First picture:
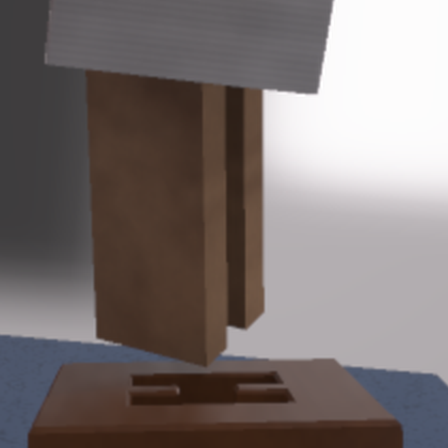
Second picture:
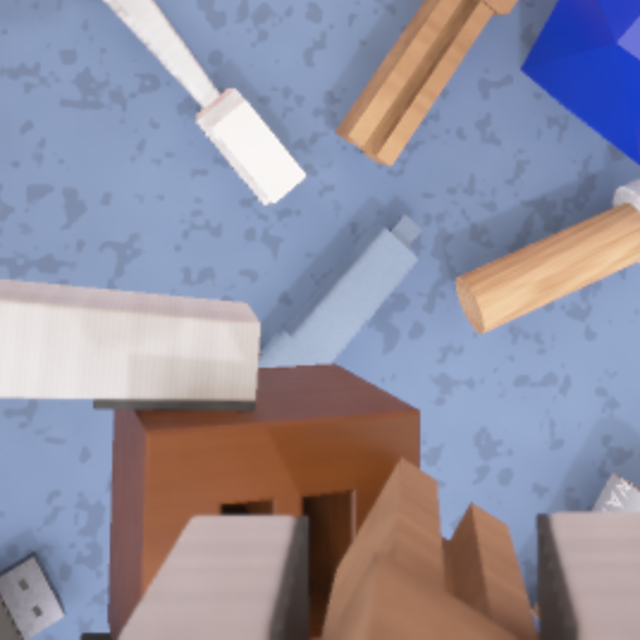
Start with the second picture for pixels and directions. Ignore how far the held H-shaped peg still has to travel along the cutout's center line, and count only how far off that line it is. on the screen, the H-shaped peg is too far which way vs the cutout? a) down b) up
b

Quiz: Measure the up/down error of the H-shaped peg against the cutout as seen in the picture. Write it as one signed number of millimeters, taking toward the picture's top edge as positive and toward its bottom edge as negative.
+2 mm

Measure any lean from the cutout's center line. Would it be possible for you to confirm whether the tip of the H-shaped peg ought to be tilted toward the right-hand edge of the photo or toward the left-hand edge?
It ought to be tilted toward the left-hand edge.

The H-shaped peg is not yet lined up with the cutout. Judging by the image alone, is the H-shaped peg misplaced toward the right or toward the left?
Toward the right

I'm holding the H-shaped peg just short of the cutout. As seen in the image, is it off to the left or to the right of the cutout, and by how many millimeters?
To the right, 12 mm

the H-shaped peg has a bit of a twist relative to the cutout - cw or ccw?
cw

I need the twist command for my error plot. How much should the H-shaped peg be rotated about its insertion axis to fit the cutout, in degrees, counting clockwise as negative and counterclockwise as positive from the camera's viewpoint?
32°
